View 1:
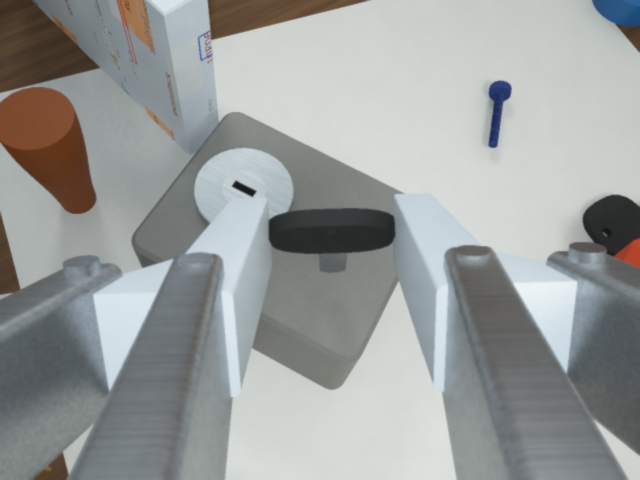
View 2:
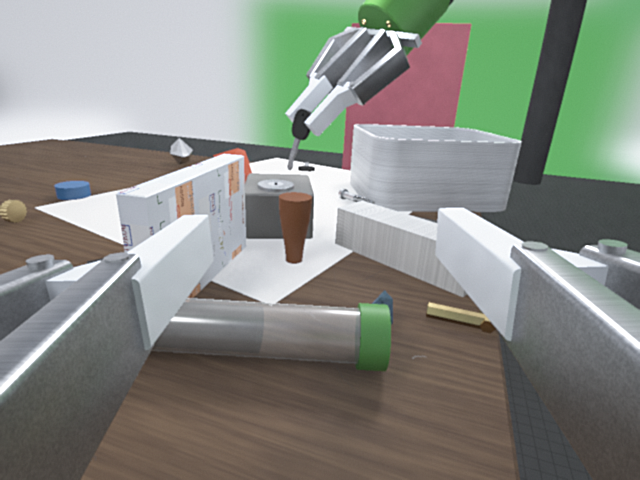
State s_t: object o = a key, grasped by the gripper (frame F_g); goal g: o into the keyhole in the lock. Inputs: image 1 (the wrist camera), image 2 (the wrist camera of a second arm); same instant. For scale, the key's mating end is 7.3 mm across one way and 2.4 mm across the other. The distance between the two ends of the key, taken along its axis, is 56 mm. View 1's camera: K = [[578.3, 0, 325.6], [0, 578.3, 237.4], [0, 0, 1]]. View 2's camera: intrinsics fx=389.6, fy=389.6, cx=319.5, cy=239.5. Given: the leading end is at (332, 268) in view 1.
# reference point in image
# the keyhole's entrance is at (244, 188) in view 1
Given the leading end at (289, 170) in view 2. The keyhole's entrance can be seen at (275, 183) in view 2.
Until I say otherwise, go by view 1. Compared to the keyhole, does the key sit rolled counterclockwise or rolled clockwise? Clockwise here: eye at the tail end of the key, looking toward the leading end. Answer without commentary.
counterclockwise
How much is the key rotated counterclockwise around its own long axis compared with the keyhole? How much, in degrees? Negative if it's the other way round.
+29
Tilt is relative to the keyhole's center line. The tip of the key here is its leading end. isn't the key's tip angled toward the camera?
no
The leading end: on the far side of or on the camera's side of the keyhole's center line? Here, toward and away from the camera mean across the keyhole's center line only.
camera's side
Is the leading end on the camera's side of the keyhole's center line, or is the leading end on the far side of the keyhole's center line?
camera's side
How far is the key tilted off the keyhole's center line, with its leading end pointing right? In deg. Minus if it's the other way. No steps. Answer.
+6
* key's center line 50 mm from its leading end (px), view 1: (331, 224)
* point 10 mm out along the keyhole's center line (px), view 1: (243, 171)
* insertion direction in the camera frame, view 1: [-0.11, 0.44, 0.89]
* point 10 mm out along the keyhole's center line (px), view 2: (275, 172)
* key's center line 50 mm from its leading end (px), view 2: (304, 116)
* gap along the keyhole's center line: 4.1 mm
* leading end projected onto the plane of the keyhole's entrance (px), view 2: (289, 174)
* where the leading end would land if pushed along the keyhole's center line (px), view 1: (330, 274)
